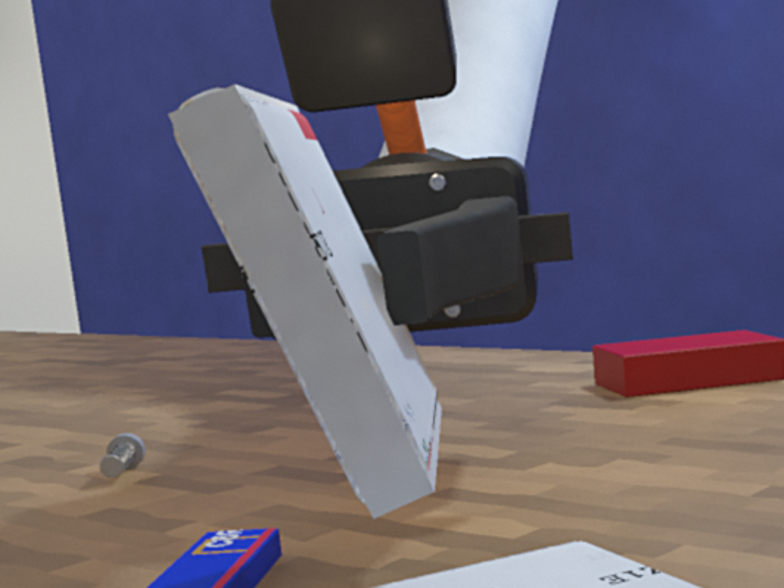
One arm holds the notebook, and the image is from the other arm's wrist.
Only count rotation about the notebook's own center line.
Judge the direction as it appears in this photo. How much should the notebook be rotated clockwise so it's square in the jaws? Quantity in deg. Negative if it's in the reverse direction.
19
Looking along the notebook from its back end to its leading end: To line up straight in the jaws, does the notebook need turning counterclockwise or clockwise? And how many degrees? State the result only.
19° counterclockwise
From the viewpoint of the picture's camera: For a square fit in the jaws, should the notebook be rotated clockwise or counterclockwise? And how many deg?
19° clockwise
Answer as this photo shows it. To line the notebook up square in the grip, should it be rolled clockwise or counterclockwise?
Clockwise
